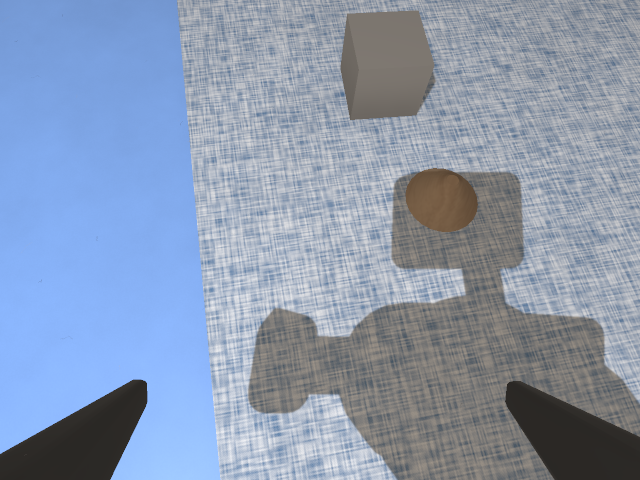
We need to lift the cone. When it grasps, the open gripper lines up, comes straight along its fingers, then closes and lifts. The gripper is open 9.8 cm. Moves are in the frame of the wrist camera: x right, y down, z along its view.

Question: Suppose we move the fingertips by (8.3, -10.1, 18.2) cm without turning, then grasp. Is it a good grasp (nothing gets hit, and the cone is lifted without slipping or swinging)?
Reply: No
